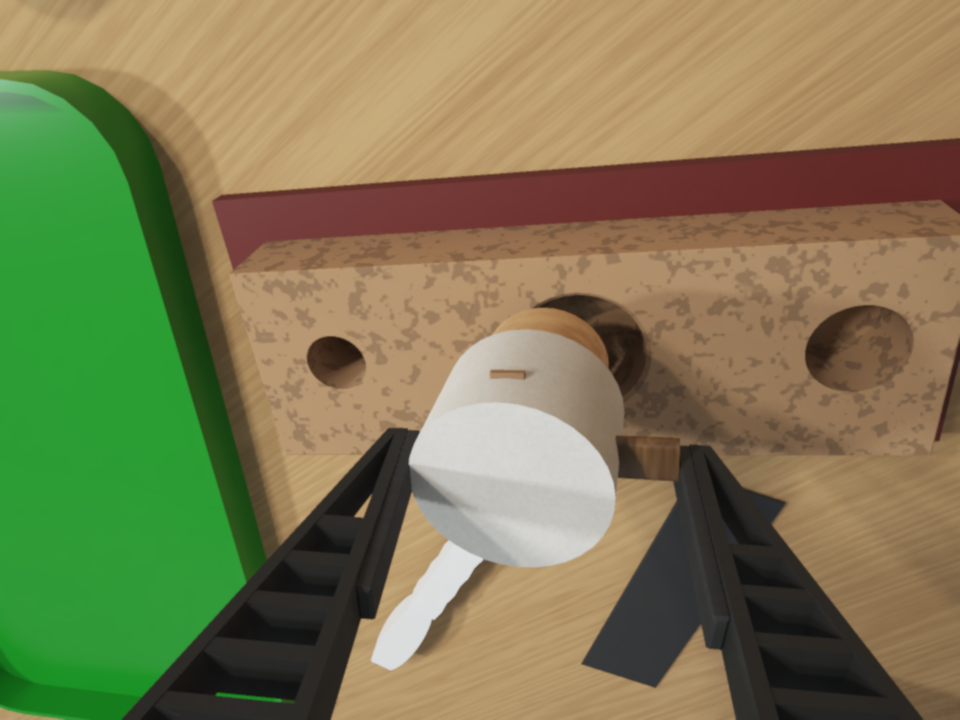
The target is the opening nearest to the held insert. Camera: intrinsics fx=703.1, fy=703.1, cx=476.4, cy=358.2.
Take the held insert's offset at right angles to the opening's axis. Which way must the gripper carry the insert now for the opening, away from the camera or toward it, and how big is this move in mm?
Away from the camera, 0.6 mm.
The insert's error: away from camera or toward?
Toward the camera.
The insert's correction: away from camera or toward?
Away from the camera.
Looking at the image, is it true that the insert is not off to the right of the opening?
Yes
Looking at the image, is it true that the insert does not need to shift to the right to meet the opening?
No
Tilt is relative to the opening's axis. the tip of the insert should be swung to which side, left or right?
left
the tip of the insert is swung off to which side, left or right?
right
